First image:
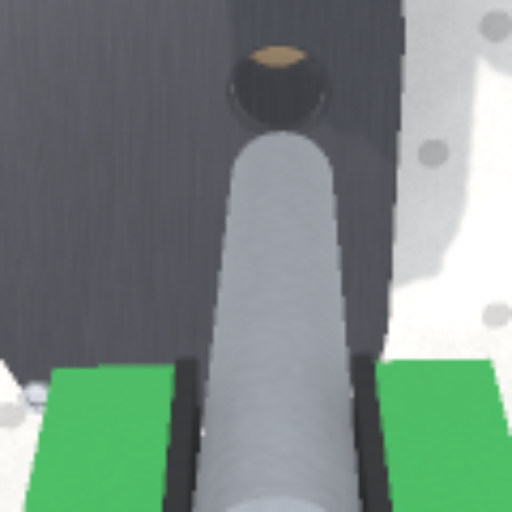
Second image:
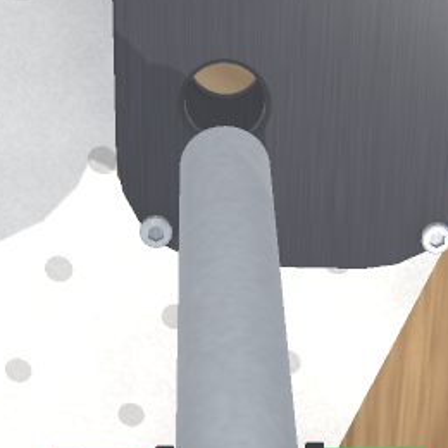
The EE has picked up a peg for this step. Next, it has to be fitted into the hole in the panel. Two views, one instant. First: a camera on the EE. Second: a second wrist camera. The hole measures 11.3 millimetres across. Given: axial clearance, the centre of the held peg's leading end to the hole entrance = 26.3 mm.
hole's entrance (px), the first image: [279, 92]
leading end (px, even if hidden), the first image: [282, 178]
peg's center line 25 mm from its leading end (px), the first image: [281, 252]
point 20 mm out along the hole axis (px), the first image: [281, 155]
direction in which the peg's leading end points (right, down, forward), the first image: [-0.07, -0.35, 0.93]
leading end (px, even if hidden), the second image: [225, 165]
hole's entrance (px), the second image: [224, 104]
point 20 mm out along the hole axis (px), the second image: [225, 150]
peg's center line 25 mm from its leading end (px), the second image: [229, 267]
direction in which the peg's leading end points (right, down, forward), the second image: [-0.10, -0.58, 0.81]
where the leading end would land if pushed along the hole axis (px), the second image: [225, 103]
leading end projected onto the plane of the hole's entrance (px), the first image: [279, 93]
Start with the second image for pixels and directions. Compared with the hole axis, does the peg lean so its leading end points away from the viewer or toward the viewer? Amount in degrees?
7° toward
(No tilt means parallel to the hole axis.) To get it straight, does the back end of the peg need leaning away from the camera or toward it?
Toward the camera
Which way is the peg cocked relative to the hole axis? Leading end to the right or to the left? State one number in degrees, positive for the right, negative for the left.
-1
